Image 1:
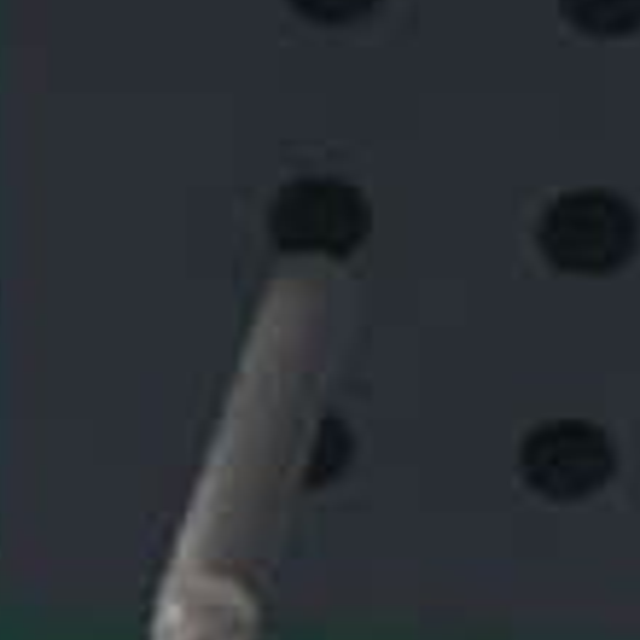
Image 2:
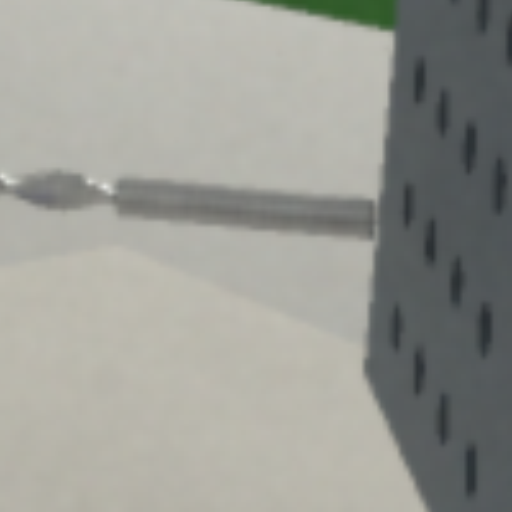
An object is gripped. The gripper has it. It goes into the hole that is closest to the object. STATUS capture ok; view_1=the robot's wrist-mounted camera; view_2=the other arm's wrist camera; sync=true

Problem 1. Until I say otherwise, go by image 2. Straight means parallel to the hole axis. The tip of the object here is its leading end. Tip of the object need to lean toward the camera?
No
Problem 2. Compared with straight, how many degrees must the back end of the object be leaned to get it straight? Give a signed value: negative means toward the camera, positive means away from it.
-10°
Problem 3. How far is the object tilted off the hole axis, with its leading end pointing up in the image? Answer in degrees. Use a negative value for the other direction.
-2
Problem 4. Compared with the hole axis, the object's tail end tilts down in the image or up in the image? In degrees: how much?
2 degrees up
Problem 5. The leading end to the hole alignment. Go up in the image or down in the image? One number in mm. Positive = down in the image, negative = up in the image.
-1.5
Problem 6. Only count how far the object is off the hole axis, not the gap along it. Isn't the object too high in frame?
No
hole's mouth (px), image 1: (319, 221)
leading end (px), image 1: (315, 287)
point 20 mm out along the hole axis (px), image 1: (323, 489)
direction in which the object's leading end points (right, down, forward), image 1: [0.19, -0.43, 0.88]
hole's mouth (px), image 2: (407, 205)
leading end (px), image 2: (375, 220)
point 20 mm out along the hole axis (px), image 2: (186, 192)
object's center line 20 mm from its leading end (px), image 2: (154, 199)
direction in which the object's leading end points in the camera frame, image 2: [0.99, 0.08, -0.14]
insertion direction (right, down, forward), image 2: [1.00, 0.06, 0.04]
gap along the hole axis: 2.8 mm
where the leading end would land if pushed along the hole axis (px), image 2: (406, 221)
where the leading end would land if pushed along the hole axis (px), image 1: (315, 253)
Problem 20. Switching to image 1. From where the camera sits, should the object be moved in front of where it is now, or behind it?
in front
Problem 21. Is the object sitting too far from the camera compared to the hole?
Yes
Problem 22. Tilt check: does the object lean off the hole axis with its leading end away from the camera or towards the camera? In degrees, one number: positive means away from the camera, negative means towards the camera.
0
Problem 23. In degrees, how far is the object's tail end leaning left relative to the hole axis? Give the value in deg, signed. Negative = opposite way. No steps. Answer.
10
